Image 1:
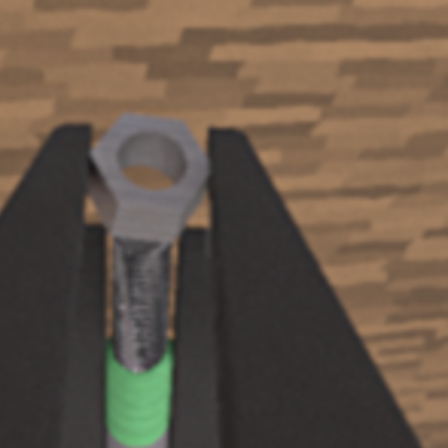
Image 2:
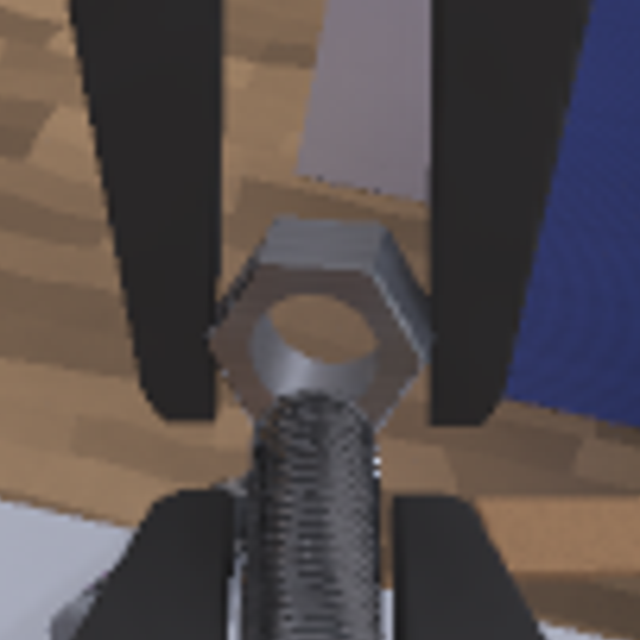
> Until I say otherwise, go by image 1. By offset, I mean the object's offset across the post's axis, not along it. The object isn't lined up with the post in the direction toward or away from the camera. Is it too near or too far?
Too near
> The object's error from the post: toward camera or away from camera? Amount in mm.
Toward camera, 1.5 mm.
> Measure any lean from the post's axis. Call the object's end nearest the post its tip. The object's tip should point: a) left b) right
b
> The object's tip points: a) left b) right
a
